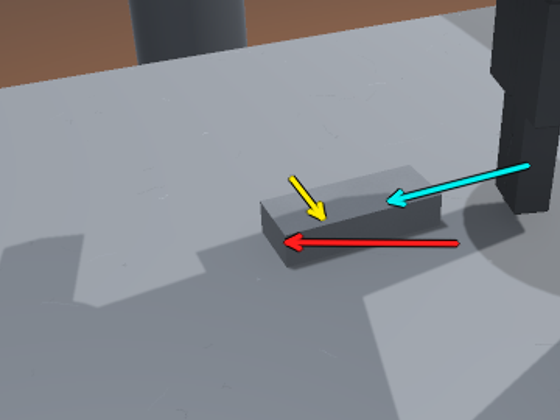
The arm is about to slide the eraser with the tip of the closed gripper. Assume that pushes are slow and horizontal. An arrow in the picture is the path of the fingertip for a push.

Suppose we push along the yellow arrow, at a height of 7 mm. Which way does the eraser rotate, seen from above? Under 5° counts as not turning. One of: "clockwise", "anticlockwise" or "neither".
anticlockwise
